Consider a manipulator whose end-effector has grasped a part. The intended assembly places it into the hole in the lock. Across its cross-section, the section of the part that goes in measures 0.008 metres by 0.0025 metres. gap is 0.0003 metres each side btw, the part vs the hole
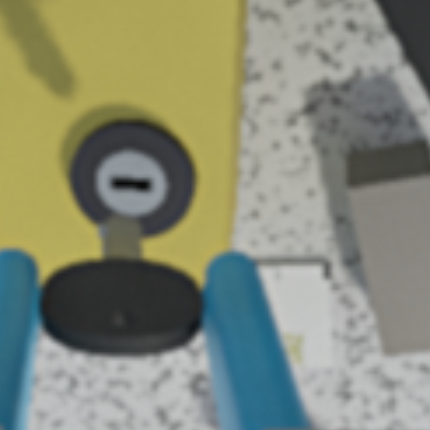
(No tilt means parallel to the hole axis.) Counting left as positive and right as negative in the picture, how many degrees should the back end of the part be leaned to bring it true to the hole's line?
9.2°

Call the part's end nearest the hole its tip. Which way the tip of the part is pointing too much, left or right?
It points too much to the left.

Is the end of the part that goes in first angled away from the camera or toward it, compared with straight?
away
